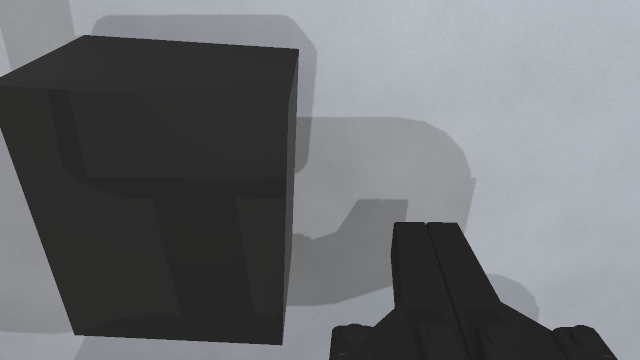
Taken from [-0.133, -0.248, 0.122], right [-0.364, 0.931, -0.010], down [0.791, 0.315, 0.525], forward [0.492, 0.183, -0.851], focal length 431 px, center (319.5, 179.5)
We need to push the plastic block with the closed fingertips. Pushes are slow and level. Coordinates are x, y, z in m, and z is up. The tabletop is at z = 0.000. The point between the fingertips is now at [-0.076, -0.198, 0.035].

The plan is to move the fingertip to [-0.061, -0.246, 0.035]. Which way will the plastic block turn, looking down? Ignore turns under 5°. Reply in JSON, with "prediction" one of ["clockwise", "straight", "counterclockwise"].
{"prediction": "straight"}

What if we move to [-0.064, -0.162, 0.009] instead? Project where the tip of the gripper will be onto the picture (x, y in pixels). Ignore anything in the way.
[486, 248]

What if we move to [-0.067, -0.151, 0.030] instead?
[545, 295]

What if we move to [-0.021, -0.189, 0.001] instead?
[358, 293]

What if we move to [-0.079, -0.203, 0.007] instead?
[394, 170]
